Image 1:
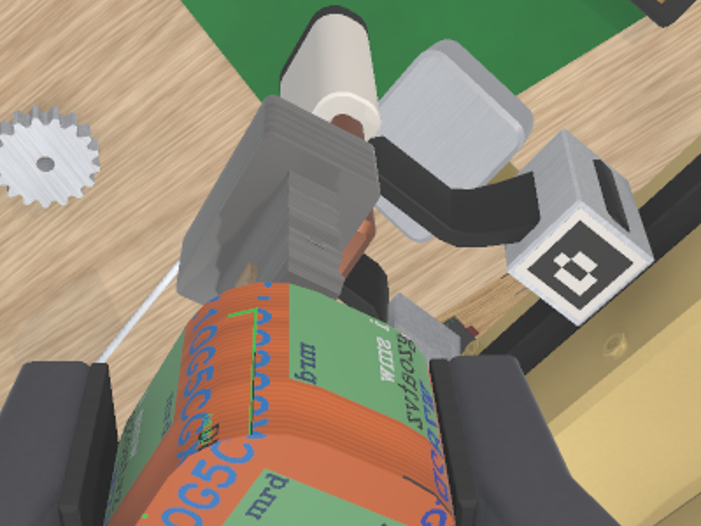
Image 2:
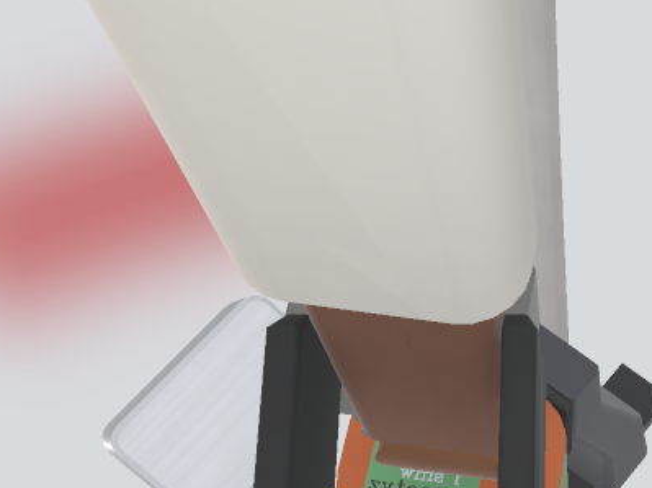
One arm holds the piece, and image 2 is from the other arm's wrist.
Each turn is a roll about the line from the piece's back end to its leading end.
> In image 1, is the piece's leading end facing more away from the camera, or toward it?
Away

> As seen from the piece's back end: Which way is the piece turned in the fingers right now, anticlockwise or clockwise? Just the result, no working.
Clockwise
